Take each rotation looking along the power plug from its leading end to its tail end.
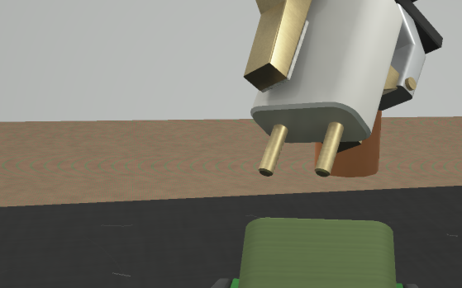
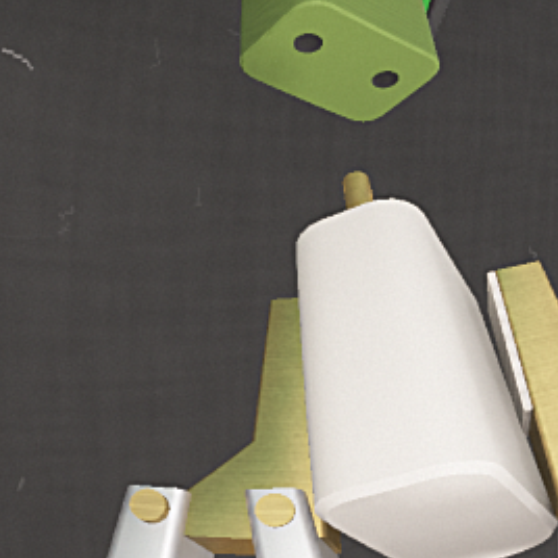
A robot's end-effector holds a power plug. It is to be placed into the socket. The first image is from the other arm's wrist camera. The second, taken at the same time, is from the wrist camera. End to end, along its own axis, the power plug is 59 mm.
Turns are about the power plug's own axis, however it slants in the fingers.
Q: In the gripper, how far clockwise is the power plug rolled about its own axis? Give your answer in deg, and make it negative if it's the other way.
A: 16.1
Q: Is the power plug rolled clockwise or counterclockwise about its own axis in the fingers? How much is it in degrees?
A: Clockwise, 16.1°
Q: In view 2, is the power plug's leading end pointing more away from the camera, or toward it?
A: Away
